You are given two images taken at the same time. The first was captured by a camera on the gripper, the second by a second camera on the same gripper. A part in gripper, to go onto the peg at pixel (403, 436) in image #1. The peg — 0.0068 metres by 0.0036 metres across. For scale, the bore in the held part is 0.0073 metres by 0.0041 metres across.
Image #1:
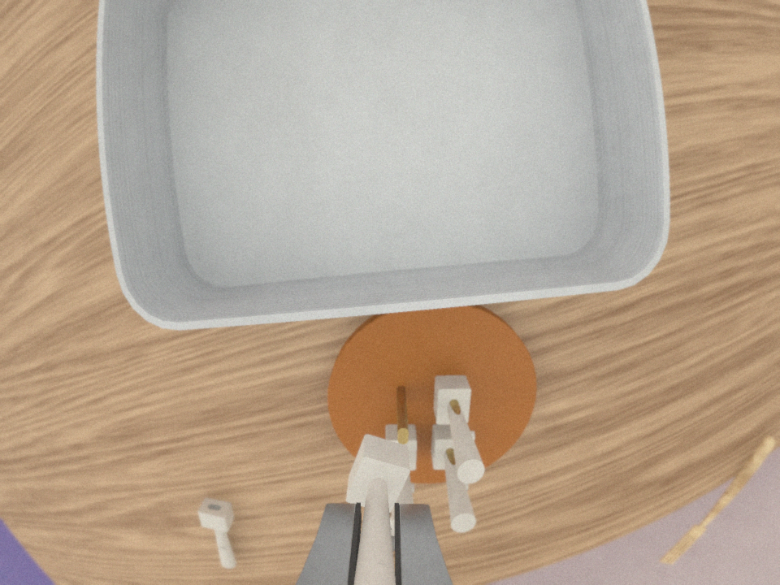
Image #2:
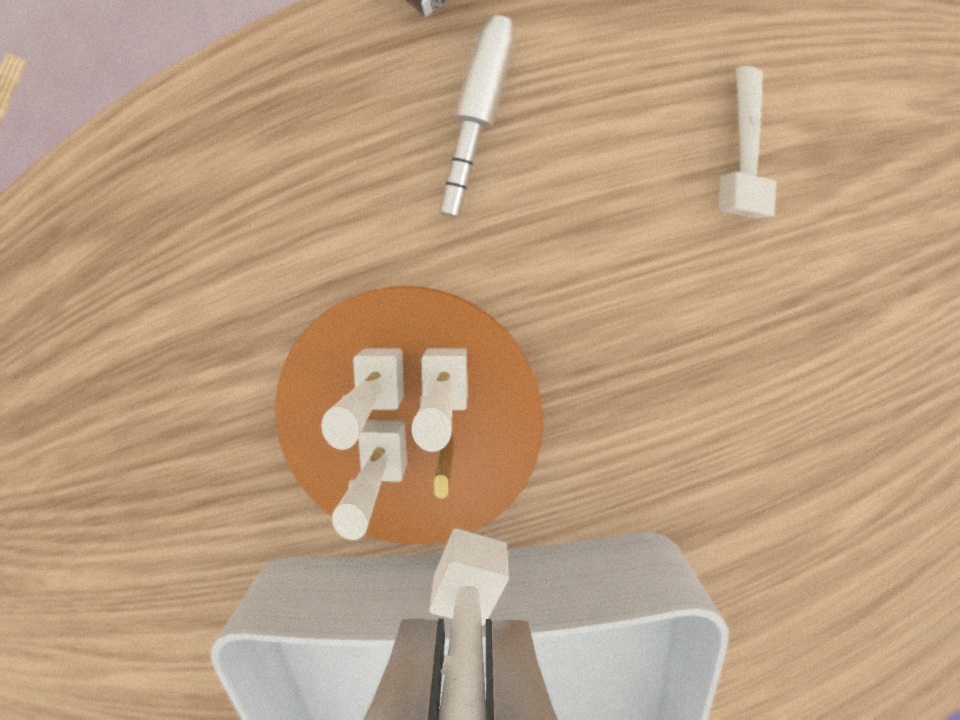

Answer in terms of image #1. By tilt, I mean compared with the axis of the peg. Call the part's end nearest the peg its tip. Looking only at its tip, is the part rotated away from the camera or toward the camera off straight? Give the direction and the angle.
Away from the camera, 5°
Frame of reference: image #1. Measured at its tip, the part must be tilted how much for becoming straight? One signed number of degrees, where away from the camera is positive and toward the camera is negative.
-5°
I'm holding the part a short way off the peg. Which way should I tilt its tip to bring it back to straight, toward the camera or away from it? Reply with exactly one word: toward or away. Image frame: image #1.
toward
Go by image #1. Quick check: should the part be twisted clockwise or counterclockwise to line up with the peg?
counterclockwise
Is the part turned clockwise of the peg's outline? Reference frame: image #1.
Yes.
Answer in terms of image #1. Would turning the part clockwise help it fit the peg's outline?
No.
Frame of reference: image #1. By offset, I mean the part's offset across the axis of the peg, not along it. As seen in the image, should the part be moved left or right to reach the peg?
Right
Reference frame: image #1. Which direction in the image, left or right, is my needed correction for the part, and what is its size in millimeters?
Right, 7.6 mm
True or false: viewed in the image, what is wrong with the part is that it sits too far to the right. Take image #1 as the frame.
False
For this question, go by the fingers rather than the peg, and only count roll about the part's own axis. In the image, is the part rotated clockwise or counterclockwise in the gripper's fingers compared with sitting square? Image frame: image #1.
clockwise
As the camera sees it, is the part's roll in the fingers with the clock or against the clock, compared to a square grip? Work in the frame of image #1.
with the clock
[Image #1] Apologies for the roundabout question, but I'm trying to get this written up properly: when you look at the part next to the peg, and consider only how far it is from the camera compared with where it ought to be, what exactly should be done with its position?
Move it farther from the camera
